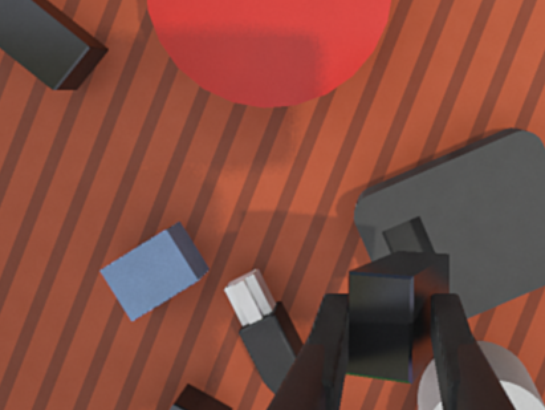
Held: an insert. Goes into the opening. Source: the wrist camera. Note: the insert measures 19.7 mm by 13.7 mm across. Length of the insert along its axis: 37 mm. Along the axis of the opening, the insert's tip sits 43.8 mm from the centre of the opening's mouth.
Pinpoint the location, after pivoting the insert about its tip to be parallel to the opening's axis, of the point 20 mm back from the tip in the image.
(429, 324)

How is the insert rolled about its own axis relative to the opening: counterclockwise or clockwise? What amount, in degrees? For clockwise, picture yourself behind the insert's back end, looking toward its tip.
23 deg clockwise

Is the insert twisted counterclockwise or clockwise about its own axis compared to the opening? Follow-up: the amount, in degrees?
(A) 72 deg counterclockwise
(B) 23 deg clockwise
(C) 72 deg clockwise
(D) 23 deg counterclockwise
B

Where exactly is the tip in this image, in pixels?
(423, 290)

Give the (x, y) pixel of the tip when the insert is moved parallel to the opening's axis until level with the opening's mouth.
(415, 243)

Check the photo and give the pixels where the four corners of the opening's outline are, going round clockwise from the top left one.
(381, 232), (419, 215), (442, 269), (404, 285)

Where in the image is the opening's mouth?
(412, 250)

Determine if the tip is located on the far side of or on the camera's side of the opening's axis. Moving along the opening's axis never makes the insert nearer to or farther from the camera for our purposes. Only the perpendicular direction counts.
camera's side

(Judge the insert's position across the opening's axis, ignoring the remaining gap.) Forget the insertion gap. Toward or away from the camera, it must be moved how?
Away from the camera

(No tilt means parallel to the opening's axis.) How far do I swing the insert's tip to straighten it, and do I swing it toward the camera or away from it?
13°, toward the camera

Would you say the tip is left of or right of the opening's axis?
right

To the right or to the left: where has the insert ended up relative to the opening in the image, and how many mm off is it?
To the right, 1.4 mm
